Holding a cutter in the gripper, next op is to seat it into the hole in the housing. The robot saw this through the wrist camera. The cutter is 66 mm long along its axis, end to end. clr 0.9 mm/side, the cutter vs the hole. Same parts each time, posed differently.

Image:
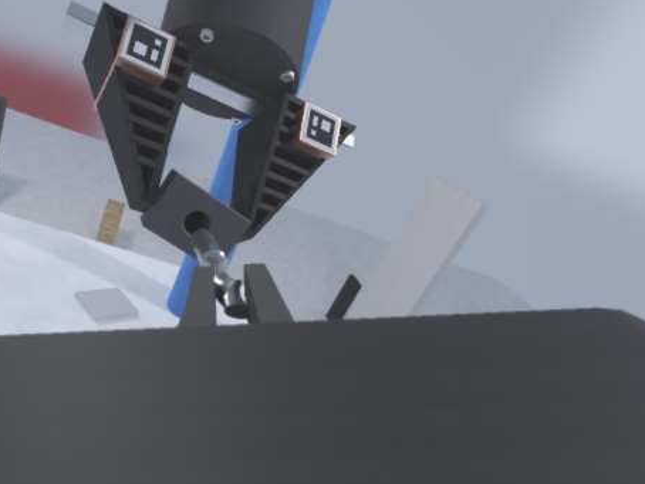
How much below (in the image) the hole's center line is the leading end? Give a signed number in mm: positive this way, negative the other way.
3.8

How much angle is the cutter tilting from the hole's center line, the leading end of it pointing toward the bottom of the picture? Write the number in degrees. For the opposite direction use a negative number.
0

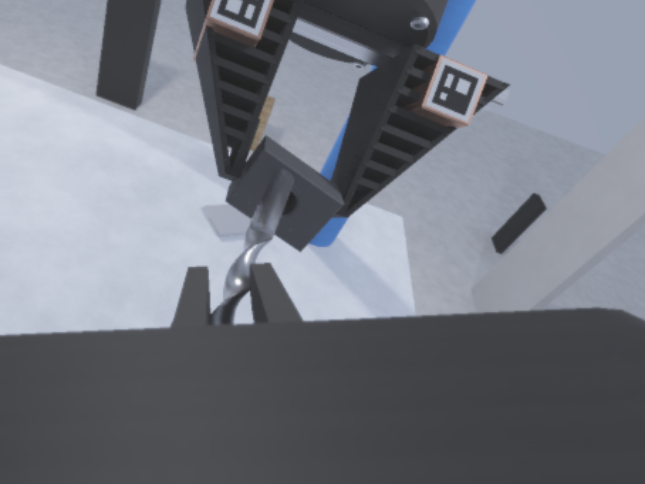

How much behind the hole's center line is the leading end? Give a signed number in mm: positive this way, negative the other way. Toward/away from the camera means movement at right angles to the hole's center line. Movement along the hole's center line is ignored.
-9.4

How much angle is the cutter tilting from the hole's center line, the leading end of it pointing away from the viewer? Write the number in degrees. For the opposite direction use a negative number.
-12

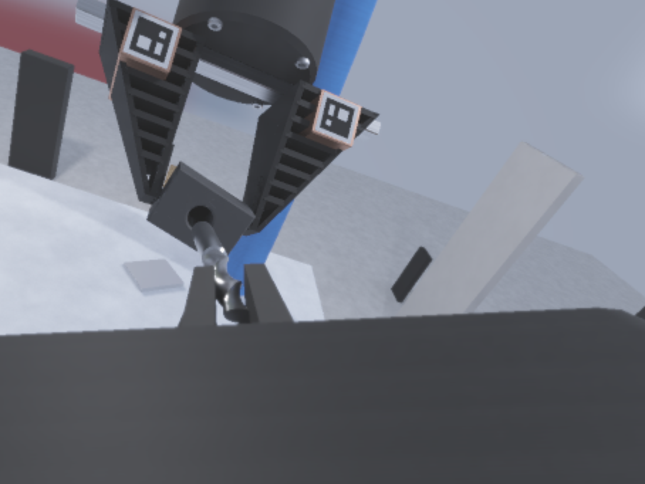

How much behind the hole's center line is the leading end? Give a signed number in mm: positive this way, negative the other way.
2.3

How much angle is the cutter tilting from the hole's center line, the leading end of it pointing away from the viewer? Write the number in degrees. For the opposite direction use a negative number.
0

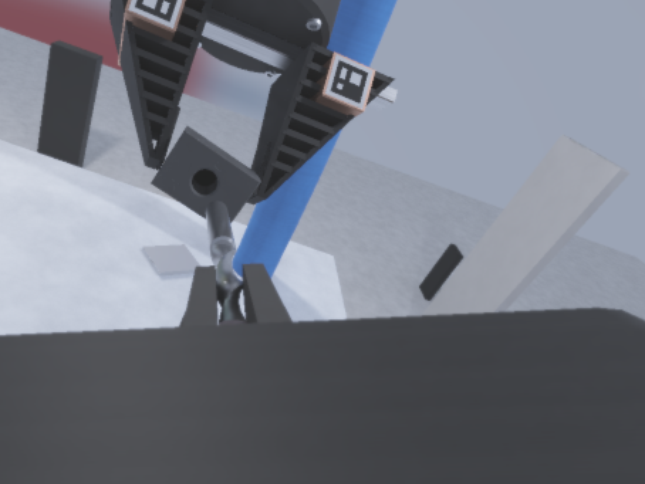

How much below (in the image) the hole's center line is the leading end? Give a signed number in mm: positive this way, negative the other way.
7.3

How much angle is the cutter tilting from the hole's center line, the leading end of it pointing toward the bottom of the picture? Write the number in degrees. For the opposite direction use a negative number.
-7

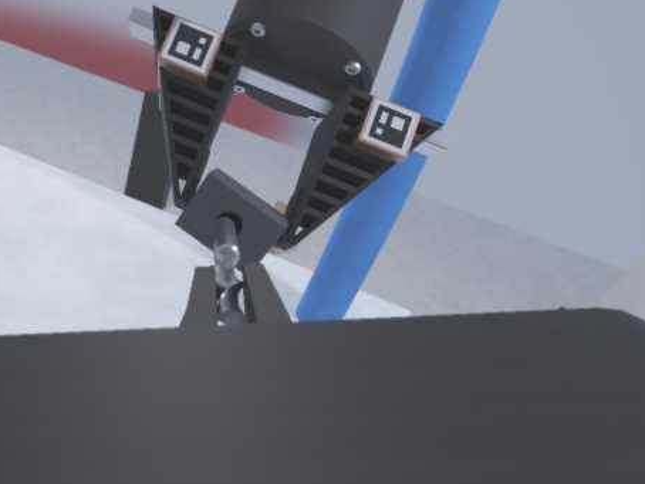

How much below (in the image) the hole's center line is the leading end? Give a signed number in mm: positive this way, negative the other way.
0.3

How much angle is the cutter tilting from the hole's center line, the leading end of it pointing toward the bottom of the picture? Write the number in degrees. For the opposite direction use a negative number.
-5

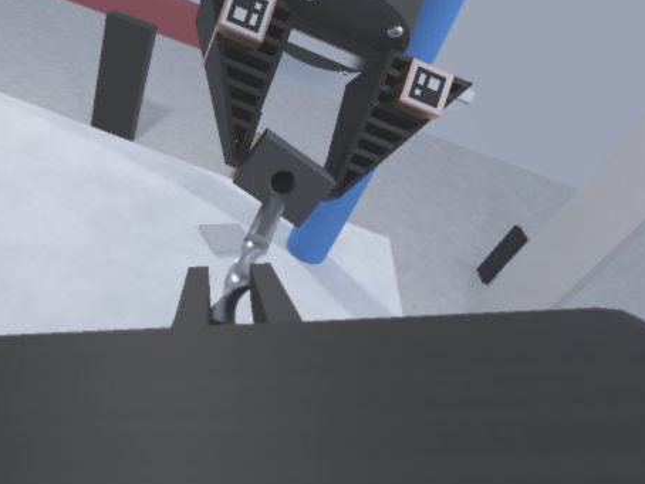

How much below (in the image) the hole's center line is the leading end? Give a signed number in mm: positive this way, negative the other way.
0.7

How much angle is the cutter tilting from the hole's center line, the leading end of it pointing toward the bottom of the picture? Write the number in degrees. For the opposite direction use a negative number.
-6

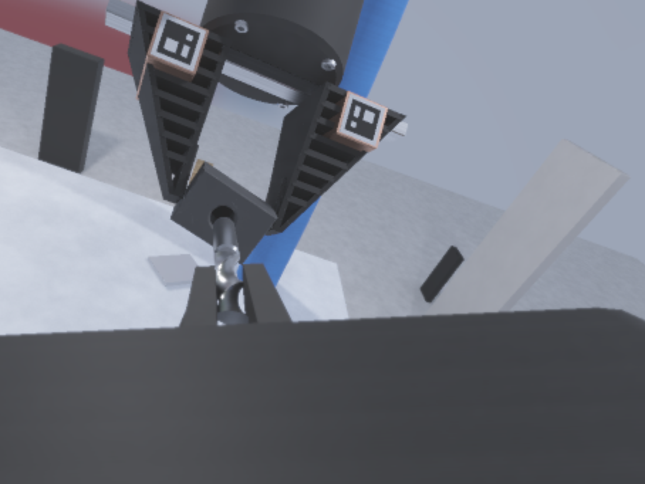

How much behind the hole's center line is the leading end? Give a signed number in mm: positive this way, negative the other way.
0.0

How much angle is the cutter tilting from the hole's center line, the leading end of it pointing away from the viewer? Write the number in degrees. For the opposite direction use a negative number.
0

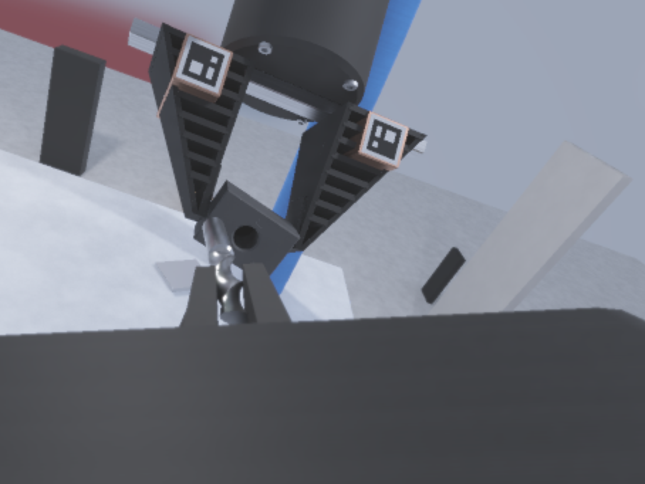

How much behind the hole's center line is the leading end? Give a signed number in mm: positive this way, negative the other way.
-8.6
